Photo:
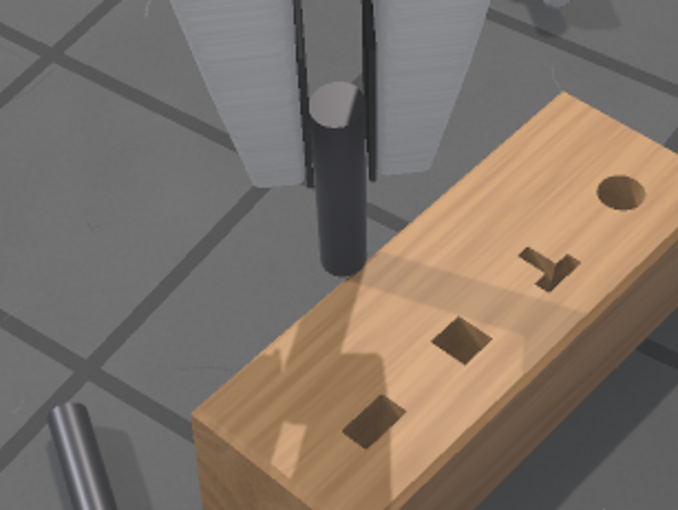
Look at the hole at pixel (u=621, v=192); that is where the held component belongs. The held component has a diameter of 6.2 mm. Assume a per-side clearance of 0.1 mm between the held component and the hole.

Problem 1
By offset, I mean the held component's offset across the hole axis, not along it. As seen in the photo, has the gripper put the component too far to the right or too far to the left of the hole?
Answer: It has put it too far to the left.
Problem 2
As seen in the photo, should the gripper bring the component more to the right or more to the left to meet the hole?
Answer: It should bring it more to the right.
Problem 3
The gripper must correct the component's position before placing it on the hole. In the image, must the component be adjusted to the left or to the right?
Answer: To the right
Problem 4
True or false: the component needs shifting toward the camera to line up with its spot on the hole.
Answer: False
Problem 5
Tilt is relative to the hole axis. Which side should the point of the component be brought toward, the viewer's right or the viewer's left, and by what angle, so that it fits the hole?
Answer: The viewer's left, 2°
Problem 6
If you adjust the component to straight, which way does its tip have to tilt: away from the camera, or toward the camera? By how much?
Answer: Toward the camera, 9 degrees
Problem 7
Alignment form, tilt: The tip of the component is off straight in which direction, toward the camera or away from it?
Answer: The tip is off straight by 9° away from the camera.
